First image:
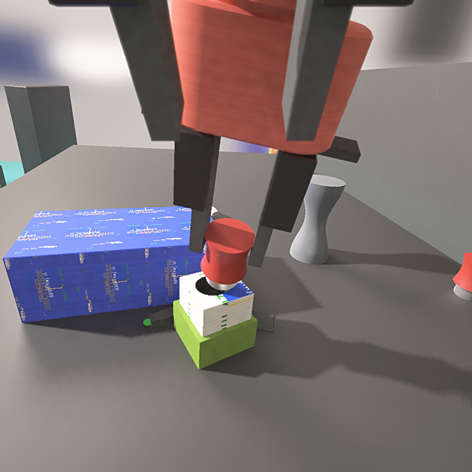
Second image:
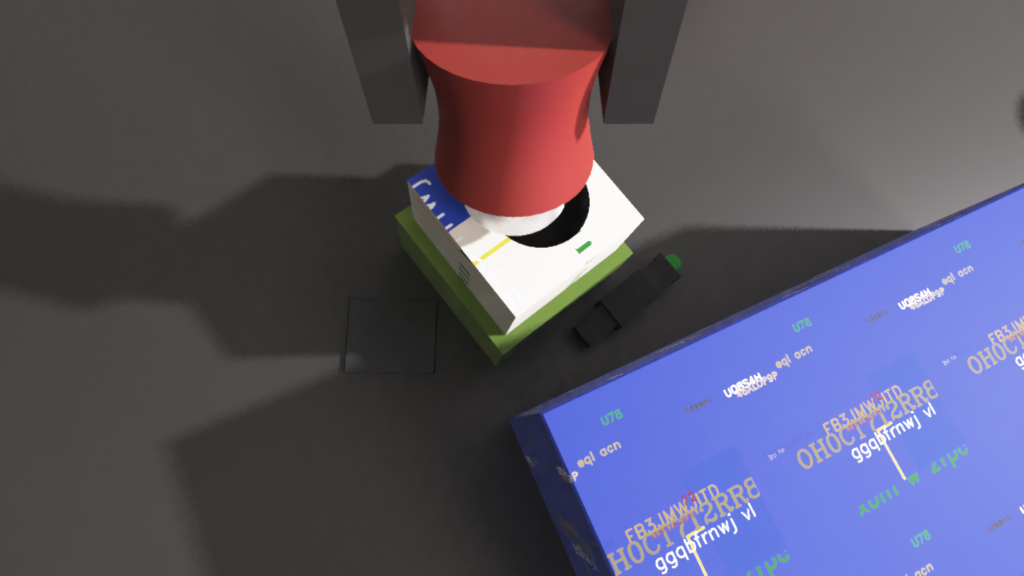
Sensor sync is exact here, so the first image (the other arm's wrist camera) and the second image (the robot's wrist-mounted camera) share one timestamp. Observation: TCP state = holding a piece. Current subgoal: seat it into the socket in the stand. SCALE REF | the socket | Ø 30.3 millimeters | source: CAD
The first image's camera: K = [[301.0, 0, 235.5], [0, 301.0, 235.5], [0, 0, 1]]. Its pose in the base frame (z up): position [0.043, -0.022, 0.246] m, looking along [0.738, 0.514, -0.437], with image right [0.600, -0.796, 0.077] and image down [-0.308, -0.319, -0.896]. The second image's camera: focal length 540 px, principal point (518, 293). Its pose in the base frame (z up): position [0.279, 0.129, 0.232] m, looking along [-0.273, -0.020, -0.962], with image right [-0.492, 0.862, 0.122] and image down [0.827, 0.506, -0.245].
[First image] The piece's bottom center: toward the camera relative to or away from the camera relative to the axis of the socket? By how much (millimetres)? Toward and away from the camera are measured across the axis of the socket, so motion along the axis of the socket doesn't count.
away, 1.7 mm
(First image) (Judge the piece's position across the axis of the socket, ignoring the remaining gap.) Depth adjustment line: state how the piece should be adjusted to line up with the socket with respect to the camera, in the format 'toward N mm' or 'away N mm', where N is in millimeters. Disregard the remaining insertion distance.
toward 1.7 mm
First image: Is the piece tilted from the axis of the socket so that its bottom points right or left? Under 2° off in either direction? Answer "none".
left
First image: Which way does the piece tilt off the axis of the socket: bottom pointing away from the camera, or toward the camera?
away
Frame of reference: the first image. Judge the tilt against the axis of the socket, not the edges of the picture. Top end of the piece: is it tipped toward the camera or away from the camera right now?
toward
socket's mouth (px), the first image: (212, 285)
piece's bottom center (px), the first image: (221, 278)
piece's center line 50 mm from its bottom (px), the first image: (229, 236)
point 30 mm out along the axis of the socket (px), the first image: (213, 255)
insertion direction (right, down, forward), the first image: [-0.08, 0.90, 0.44]
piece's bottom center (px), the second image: (514, 196)
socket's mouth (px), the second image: (538, 197)
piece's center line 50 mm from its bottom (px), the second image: (512, 24)
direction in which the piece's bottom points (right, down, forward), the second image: [0.00, 0.50, 0.87]
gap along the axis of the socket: 6.7 mm
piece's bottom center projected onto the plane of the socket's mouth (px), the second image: (511, 206)
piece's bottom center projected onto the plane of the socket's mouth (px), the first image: (221, 284)
